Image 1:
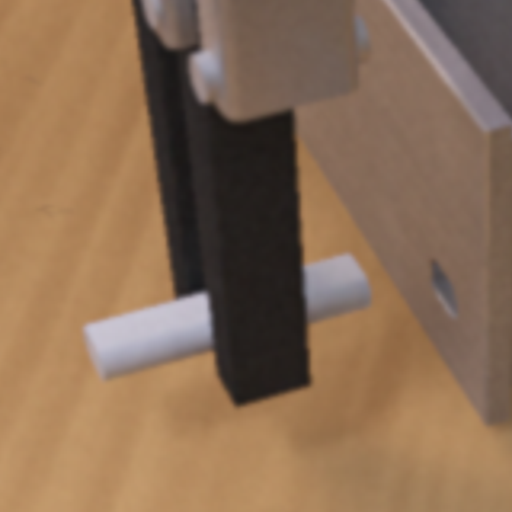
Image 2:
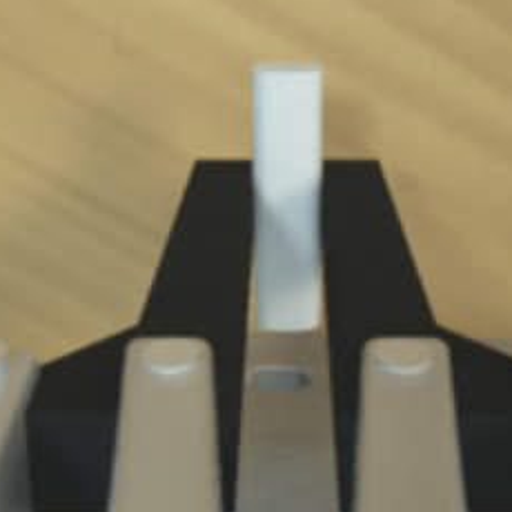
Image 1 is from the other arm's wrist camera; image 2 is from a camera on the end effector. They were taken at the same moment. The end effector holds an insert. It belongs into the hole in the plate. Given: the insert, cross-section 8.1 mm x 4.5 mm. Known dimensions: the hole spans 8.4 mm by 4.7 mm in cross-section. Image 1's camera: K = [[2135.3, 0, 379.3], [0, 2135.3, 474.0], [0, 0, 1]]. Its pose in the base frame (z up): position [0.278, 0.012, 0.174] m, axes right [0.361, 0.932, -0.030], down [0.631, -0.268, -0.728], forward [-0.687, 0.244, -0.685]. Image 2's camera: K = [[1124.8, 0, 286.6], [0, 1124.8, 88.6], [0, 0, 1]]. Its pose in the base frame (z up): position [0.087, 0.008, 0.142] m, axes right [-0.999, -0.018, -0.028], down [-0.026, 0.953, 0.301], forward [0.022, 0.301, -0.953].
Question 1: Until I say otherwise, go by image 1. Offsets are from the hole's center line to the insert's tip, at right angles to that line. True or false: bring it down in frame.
True
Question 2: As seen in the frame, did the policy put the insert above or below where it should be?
Above
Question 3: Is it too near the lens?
Yes
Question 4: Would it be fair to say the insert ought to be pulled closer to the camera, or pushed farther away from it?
pushed
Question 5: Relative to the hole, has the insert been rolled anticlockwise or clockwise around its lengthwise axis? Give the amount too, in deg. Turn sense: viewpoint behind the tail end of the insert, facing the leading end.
anticlockwise, 2°
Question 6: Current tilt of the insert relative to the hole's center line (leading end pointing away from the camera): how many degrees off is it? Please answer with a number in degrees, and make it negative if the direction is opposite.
+1
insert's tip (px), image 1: (359,280)
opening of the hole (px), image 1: (443,288)
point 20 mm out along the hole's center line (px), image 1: (286,330)
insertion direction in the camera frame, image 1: [0.93, -0.27, 0.24]
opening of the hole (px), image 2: (279,377)
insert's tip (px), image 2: (287,320)
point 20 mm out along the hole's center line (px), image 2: (282,236)
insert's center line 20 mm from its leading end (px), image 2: (287,169)
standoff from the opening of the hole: 10.4 mm
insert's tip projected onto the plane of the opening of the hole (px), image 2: (285,394)
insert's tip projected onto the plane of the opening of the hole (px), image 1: (440,259)
